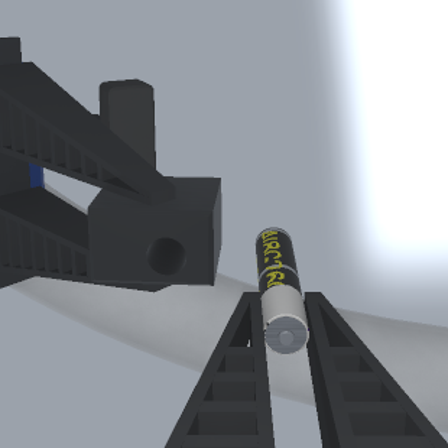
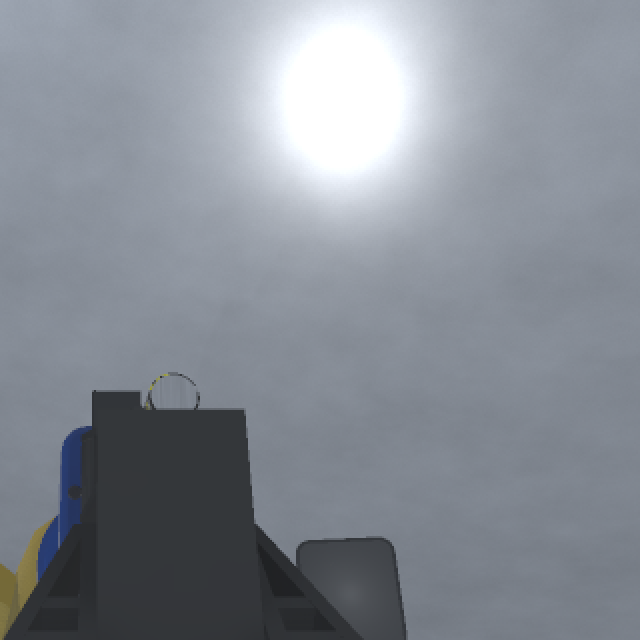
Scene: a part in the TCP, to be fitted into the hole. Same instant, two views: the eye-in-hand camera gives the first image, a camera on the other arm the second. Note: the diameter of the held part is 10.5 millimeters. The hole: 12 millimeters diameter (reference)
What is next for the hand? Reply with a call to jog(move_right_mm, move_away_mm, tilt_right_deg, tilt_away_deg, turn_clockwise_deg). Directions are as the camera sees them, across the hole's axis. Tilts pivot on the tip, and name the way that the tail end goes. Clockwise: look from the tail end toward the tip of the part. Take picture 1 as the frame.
jog(-30.0, 11.6, -4, -3, 0)
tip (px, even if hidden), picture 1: [273, 243]
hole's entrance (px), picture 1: [166, 256]
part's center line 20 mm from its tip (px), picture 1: [278, 279]
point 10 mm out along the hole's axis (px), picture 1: [160, 271]
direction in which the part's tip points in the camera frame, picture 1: [0.02, -0.26, 0.97]
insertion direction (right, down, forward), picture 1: [0.08, -0.20, 0.98]
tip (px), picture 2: [174, 396]
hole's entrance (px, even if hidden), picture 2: [149, 548]
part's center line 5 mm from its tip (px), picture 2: [171, 404]
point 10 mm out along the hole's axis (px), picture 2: [147, 562]
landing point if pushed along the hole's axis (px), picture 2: [175, 391]
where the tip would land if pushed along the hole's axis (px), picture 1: [273, 240]
